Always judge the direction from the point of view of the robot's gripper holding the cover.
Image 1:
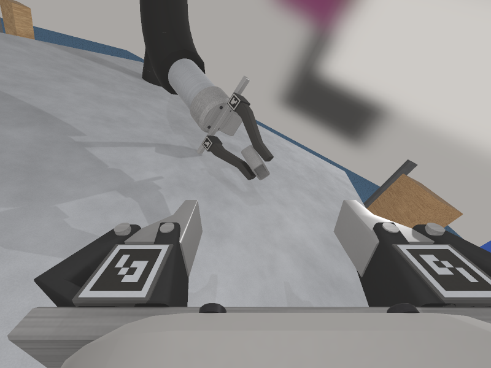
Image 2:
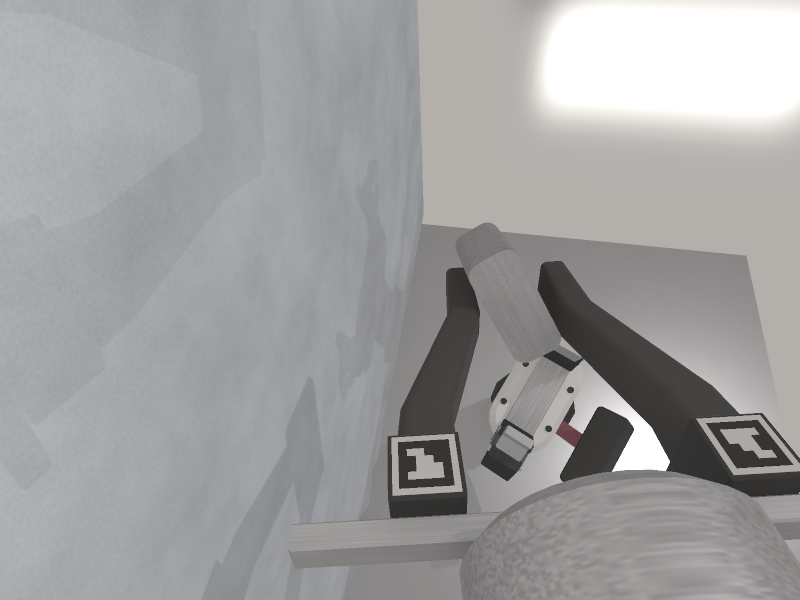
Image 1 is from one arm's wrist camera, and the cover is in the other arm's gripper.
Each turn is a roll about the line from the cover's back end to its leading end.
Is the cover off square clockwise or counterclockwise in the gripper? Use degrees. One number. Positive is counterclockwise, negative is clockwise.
27
